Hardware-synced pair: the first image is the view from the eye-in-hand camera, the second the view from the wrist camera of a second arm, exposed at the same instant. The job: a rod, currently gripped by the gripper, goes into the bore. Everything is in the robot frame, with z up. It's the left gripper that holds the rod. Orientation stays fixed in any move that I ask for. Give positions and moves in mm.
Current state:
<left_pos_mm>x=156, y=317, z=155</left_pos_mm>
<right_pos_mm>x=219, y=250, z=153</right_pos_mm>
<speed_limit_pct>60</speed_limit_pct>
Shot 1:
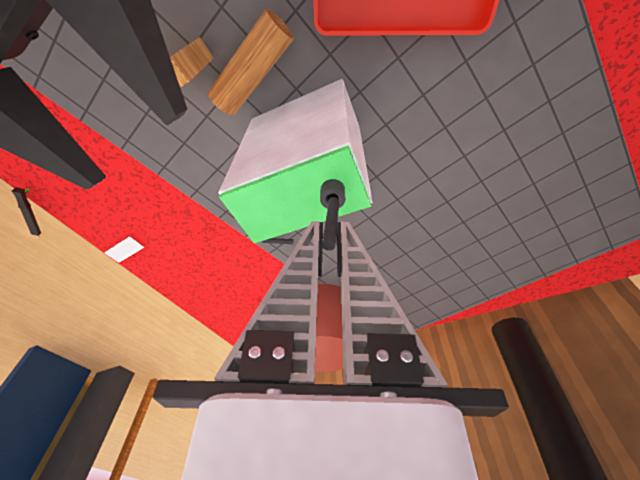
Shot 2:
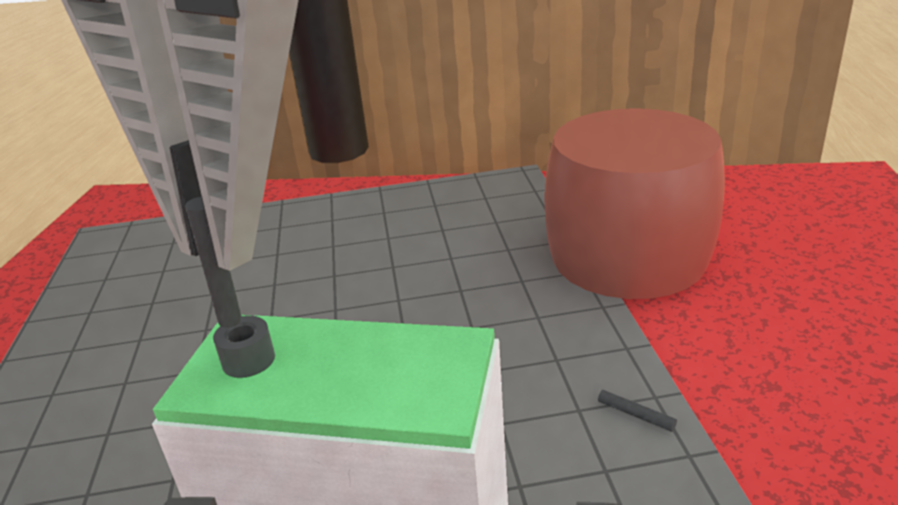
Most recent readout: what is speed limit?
60%
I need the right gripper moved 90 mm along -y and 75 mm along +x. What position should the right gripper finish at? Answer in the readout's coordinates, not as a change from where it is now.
x=294, y=160, z=153
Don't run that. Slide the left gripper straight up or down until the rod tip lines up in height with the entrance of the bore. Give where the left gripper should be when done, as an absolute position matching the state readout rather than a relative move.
x=156, y=317, z=150
